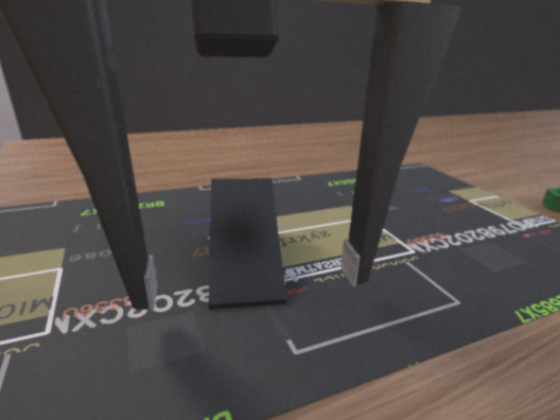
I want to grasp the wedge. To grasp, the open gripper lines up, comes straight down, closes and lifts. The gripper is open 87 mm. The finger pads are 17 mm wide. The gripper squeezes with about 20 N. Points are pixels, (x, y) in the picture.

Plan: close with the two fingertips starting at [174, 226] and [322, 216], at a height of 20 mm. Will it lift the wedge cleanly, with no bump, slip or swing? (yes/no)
yes
